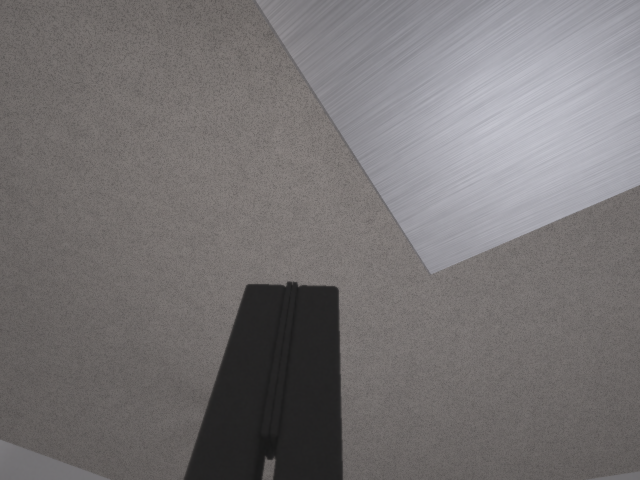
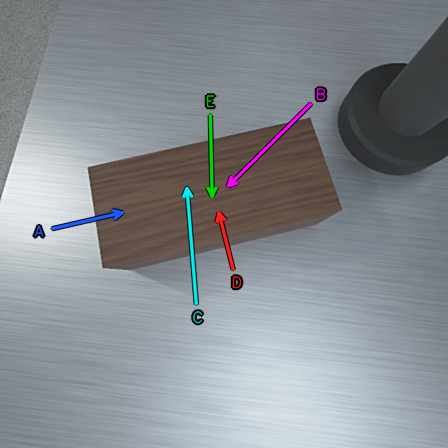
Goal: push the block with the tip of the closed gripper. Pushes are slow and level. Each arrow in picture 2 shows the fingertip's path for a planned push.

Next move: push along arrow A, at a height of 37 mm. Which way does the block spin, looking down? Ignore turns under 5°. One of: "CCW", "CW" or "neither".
neither

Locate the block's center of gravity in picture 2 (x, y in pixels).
[214, 199]
